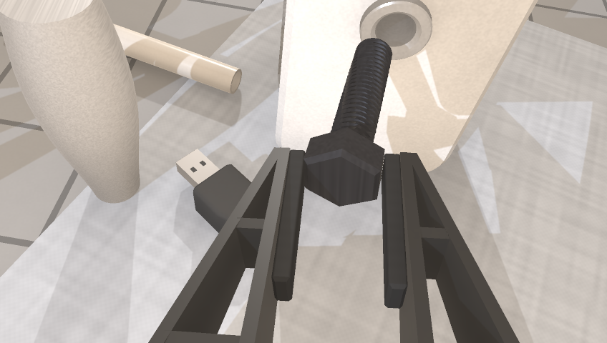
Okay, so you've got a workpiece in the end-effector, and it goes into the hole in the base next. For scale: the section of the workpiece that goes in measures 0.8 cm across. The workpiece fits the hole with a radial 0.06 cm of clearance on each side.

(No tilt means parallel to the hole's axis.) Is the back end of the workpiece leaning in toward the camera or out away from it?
toward
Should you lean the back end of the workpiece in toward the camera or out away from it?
away
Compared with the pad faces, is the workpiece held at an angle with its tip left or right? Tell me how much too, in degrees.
Right, 9 deg
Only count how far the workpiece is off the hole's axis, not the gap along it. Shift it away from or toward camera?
Away
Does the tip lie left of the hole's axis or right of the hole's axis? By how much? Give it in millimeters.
Left, 5 mm
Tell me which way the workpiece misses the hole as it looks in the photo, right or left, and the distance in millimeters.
Left, 5 millimeters
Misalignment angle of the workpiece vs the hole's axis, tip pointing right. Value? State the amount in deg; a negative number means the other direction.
9
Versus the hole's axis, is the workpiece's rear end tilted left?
Yes
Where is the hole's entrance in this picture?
(395, 33)
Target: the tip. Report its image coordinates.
(373, 53)
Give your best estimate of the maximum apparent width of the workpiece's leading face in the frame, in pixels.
36 px
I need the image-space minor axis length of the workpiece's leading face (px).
31 px
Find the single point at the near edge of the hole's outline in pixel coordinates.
(395, 16)
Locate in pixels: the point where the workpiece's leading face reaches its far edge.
(374, 68)
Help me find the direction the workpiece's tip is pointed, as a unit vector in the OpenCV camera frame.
[0.24, -0.73, 0.63]
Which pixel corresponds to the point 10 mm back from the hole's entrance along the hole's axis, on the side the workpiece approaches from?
(397, 63)
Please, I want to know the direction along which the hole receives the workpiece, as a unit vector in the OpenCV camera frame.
[0.07, -0.81, 0.59]
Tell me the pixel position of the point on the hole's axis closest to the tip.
(397, 62)
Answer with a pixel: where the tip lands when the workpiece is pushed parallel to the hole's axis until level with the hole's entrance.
(373, 24)
